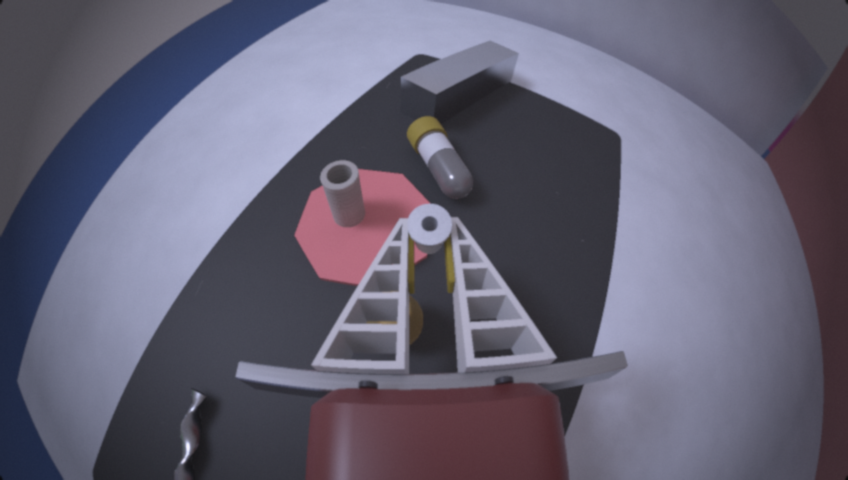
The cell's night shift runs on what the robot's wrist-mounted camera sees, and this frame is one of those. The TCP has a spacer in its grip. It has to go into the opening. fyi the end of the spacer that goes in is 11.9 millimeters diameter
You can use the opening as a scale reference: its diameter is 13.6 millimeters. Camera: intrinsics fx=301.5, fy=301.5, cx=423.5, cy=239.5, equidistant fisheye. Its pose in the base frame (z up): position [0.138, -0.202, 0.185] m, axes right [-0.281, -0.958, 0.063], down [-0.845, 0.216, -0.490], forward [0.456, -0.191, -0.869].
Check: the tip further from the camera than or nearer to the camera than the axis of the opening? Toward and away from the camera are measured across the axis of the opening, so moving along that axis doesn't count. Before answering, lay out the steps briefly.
Tip at (428, 240), opening at (339, 173)
Gap along the axis ≈ 5.4 mm
Pushed straight in, it lands at (427, 246)
Its miss has a component of 81.9 px nearer to the camera
Scale that way ≈ 1.73 px/mm
Offset = 81.9 / 1.73 = 47.3 mm
Answer: Nearer
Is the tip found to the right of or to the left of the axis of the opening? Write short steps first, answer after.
Tip at (428, 240), opening at (339, 173)
Gap along the axis ≈ 5.4 mm
Pushed straight in, it lands at (427, 246)
Its miss has a component of 81.0 px to the right
Scale that way ≈ 2.14 px/mm
Offset = 81.0 / 2.14 = 37.9 mm
Answer: Right
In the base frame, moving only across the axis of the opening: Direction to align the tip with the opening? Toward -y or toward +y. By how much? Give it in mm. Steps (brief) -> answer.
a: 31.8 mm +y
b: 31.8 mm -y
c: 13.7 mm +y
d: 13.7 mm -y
Move to the right ≈ -37.9 mm, along [-0.12, -0.99, 0.00]
Move further from the camera ≈ 47.3 mm, along [0.99, -0.12, 0.00]
y: -37.9 × -0.99 + 47.3 × -0.12 = 31.8 mm
Answer: a
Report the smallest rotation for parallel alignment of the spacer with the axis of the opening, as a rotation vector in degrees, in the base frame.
[6, 9, 0]
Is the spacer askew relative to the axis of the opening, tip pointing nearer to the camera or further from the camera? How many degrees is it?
10° further
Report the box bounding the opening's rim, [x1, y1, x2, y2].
[326, 164, 352, 184]
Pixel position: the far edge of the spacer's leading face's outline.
(426, 227)
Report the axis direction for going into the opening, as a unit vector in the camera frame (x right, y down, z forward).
[-0.06, 0.49, 0.87]
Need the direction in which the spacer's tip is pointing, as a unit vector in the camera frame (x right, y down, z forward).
[0.00, 0.32, 0.95]
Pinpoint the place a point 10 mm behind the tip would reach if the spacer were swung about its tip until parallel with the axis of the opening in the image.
(430, 227)
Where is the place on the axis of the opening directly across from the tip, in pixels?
(337, 166)
